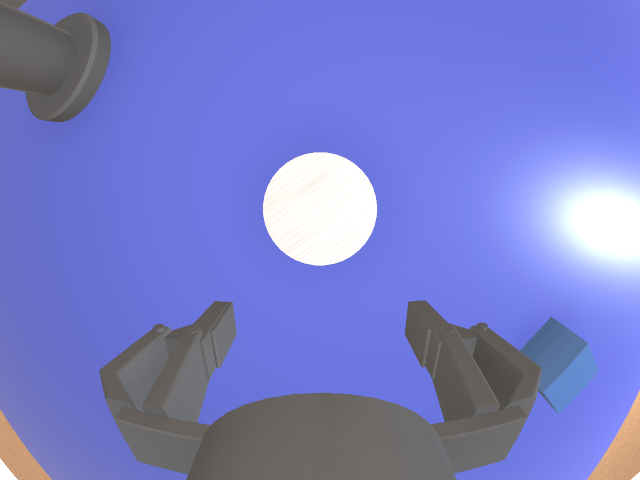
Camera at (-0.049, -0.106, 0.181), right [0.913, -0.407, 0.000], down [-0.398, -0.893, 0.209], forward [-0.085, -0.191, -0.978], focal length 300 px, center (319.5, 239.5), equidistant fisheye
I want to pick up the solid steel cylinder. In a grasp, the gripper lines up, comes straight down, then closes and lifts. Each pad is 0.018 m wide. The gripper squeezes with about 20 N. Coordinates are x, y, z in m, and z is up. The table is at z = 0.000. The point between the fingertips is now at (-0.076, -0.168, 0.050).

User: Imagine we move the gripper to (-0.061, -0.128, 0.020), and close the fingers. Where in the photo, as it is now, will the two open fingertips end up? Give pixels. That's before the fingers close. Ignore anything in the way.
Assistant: (239, 223) and (393, 223)

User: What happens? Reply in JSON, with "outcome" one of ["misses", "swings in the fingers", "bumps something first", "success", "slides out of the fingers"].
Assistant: {"outcome": "success"}
